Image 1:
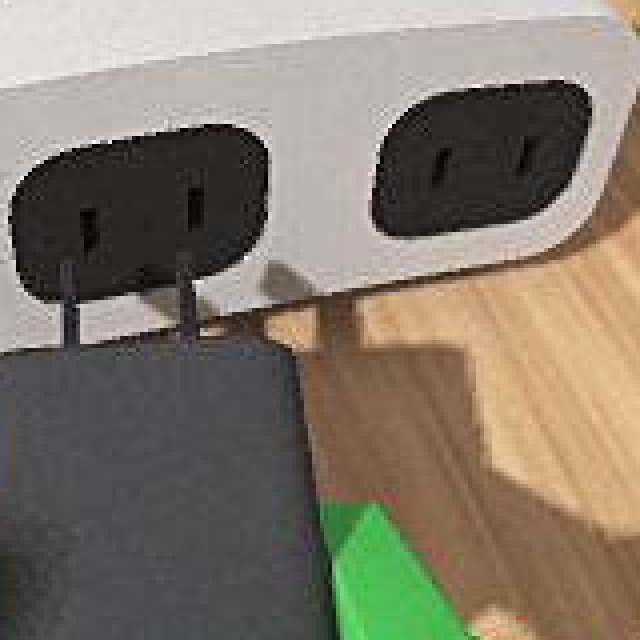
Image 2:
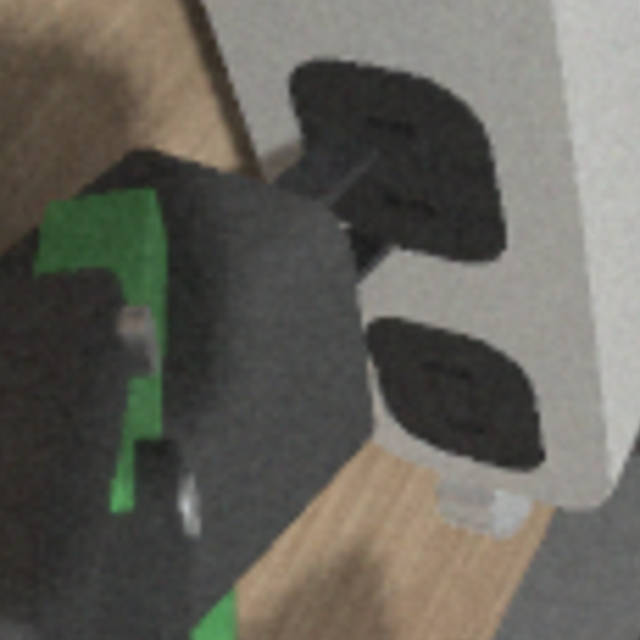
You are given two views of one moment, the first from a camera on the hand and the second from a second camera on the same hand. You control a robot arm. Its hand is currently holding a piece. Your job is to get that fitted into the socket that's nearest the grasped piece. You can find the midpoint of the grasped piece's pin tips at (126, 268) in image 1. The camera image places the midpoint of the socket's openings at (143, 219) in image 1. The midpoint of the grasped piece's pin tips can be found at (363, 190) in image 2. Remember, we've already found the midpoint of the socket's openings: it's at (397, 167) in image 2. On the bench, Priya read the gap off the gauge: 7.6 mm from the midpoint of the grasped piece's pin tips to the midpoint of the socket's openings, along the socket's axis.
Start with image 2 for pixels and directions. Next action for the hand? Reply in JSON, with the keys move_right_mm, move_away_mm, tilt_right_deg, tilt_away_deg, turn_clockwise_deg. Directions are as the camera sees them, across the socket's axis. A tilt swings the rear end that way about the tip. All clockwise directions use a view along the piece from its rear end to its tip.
{"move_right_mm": 1.8, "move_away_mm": 3.5, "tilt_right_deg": 12, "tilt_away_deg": 6, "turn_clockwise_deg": 1}
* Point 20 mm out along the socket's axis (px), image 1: (191, 341)
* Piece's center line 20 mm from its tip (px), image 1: (136, 421)
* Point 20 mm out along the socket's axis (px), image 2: (318, 299)
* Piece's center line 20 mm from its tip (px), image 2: (251, 296)
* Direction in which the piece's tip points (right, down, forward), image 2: [0.62, -0.59, 0.52]
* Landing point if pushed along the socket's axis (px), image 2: (393, 142)
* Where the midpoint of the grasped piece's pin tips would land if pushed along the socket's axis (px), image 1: (110, 225)
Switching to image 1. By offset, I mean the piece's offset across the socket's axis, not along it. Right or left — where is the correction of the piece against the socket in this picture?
Right
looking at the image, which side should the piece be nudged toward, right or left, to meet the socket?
right
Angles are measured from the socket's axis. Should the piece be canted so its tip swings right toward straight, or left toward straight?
Left
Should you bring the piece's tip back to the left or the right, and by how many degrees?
The left, 13°
